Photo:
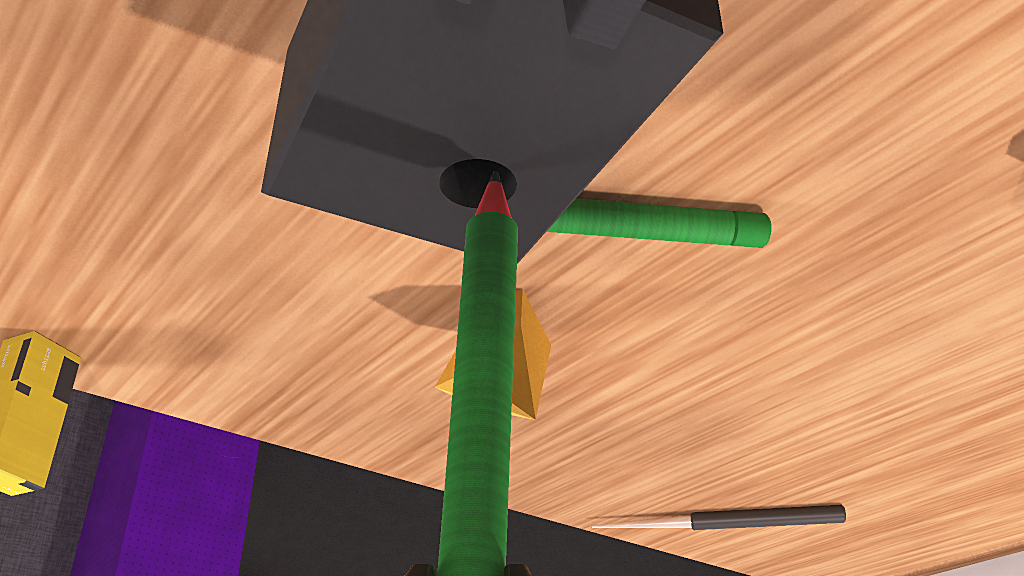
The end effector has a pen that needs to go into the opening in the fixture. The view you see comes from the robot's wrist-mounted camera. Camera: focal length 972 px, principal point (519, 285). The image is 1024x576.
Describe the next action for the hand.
Tilt the pen's back end 6° away from the camera, pivoting on its leading end. Shift the pen 3.8 mm left and 4.4 mm away from the camera. Then guide it straight in.
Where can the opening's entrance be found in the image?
(478, 184)
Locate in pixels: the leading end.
(495, 172)
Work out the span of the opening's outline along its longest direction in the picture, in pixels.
78 px
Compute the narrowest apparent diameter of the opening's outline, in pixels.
49 px
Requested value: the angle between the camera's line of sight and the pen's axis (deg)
44°
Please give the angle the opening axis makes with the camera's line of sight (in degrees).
51°
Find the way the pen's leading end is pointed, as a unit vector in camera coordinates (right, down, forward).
[0.03, -0.77, 0.64]
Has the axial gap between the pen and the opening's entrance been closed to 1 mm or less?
yes
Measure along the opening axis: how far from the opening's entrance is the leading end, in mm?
0.2 mm
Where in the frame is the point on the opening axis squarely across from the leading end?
(478, 185)
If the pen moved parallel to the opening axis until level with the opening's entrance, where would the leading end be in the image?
(495, 171)
